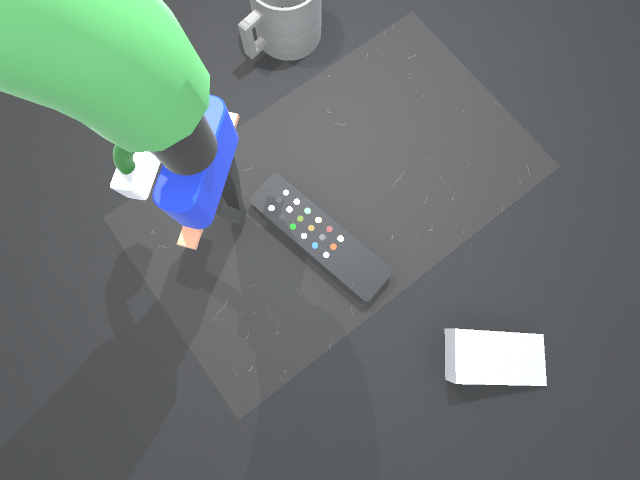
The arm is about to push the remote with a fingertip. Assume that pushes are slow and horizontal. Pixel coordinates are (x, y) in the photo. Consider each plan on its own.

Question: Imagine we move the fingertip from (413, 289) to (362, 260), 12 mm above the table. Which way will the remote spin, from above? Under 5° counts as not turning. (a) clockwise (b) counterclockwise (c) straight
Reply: c

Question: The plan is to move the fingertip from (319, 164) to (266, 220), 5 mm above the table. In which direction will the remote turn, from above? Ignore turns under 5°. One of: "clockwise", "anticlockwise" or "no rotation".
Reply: anticlockwise

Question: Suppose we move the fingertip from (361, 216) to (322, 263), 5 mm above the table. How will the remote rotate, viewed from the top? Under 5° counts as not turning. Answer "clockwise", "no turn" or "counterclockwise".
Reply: clockwise
